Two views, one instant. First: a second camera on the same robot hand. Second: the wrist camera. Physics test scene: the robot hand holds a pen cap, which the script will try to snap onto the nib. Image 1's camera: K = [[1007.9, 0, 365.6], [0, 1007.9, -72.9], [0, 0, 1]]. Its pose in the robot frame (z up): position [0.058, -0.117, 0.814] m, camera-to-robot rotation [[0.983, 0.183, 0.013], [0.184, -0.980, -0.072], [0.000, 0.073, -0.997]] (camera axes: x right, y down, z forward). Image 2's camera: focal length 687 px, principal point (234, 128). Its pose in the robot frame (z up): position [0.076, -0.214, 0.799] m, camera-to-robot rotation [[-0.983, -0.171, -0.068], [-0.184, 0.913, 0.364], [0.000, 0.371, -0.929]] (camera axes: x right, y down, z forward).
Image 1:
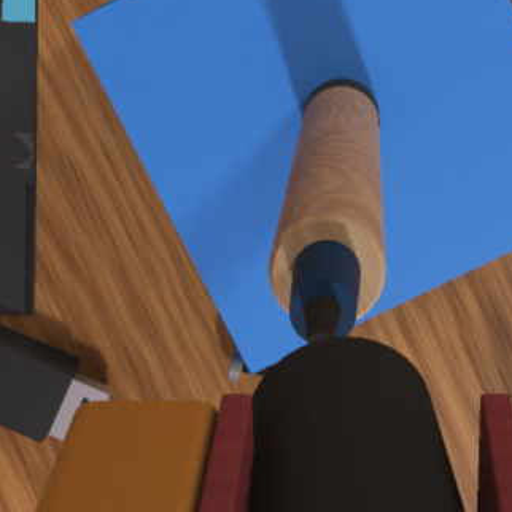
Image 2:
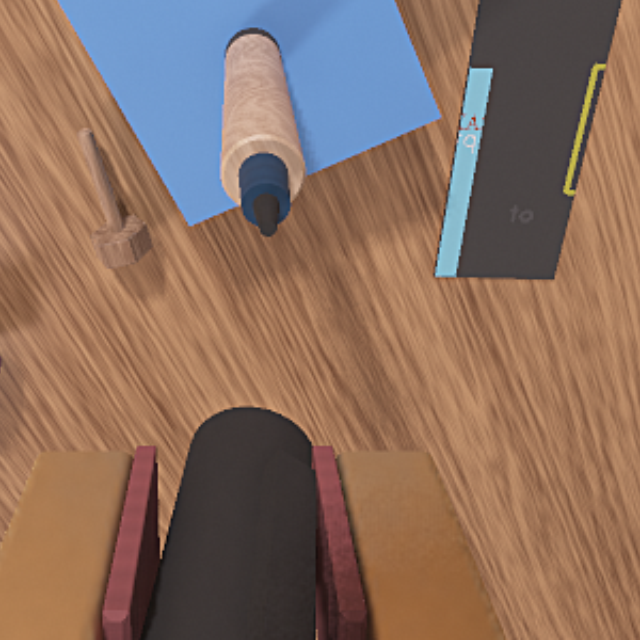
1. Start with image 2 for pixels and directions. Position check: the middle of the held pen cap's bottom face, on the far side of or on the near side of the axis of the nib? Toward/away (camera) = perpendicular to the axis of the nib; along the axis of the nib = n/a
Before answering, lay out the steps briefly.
Image 2: leading end at (252, 459), nib at (268, 229)
Image 1: leading end at (339, 420), nib at (320, 343)
Let g be the gap along the axis, d the offset away from image 2's camera, and s the offset to the right in image 2
s ≈ -3.4 mm
In image 2 it looks 23.5 mm out along the axis: 0.5 g + 0.86 d + 0.03 s = 23.5
In image 1 it looks 4.9 mm out along the axis: 0.45 g - 0.88 d + 0.14 s = 4.9
Solving: g = 30.7 mm, d = 9.6 mm
Answer: Far side
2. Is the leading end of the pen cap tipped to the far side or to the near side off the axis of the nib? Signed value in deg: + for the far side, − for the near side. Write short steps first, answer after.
Leading end at (252, 459)
10 mm back along its center line: (241, 540)
If it were straight, that would be at (255, 549)
The difference has a component of 7.8 px to the near side
At about 7.78 px/mm, that's 7.8 / 7.78 = 1.0 mm
Its tail end leans asin(1.0 / 10) = 6° that way, so its leading end points to the far side
Answer: 6
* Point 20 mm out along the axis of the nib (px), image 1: (309, 461)
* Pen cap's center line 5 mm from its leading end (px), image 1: (346, 469)
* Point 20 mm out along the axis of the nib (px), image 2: (276, 318)
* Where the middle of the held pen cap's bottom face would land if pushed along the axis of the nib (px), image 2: (247, 287)
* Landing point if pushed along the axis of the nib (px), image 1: (347, 251)
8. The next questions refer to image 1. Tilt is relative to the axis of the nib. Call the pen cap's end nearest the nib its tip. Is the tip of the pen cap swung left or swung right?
It's swung left.
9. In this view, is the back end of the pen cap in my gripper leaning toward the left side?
No
